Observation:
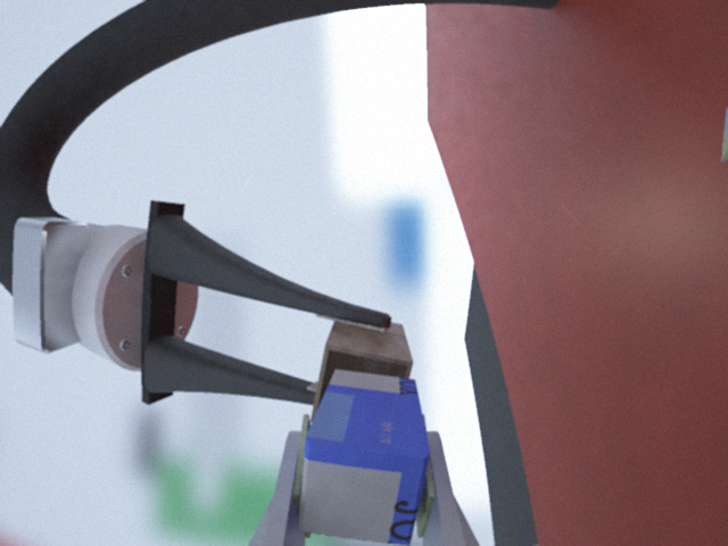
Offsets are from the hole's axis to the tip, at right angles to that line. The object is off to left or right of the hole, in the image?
Right

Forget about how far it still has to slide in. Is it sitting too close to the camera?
No

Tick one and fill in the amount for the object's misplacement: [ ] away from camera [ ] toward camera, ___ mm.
Away from camera, 1.1 mm

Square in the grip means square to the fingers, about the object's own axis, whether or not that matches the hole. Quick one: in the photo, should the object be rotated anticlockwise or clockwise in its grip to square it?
It should be rotated anticlockwise in its grip.

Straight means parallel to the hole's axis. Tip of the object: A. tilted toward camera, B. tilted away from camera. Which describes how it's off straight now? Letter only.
B

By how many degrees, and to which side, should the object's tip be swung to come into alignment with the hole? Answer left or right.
2 degrees, left

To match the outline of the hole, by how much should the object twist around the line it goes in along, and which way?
Clockwise, 5°.

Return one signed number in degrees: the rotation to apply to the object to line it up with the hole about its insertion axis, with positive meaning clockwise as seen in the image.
5
